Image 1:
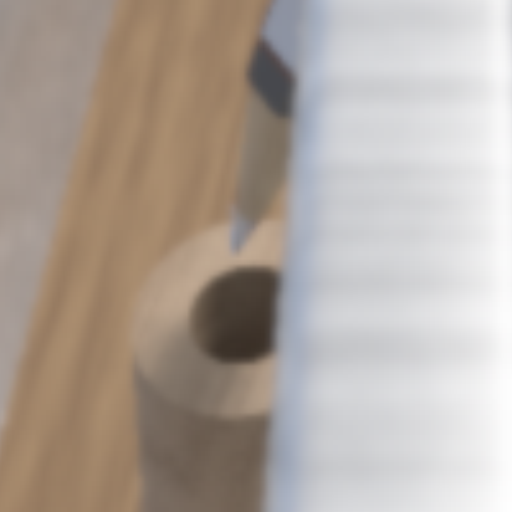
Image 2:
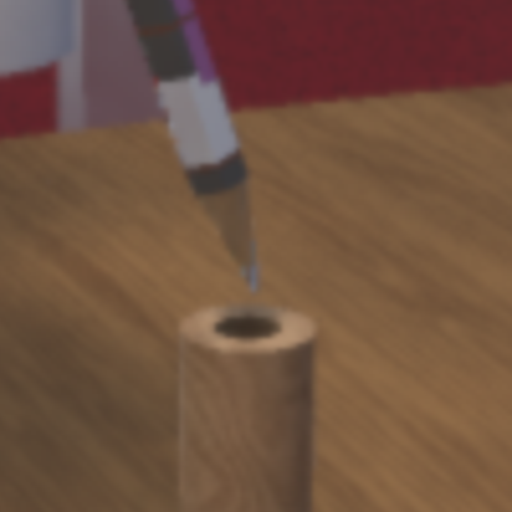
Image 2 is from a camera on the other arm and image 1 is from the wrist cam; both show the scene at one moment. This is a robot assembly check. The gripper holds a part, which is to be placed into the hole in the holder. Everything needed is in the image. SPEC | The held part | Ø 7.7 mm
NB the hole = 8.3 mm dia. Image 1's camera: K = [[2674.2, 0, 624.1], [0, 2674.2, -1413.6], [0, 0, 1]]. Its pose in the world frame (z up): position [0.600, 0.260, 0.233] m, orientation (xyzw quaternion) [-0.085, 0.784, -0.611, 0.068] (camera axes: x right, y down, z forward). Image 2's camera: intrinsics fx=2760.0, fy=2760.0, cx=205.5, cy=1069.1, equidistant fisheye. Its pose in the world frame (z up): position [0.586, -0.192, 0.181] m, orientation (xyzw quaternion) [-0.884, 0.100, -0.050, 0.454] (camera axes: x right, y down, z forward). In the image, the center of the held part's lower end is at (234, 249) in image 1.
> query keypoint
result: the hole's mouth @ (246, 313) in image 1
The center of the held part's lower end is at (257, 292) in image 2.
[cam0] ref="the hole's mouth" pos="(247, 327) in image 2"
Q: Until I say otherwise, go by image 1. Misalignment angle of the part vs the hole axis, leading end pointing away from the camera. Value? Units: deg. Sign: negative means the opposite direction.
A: 3
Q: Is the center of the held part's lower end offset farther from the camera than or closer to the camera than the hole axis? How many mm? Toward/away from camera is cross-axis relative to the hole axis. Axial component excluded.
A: 1.0 mm farther
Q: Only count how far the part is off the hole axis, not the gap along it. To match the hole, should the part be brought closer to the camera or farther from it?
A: Closer
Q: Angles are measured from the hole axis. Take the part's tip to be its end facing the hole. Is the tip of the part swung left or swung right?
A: It's swung left.
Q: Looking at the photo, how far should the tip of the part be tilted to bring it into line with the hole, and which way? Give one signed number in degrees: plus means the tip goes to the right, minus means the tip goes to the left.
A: 18°
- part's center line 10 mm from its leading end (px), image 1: (274, 140)
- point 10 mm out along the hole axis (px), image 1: (240, 199)
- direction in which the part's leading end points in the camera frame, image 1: [-0.32, 0.92, 0.23]
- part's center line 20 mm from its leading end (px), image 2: (208, 147)
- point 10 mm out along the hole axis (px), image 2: (248, 249)
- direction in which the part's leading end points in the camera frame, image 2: [0.29, 0.69, 0.66]
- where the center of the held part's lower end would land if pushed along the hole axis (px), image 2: (256, 329)
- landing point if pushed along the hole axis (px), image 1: (237, 303)
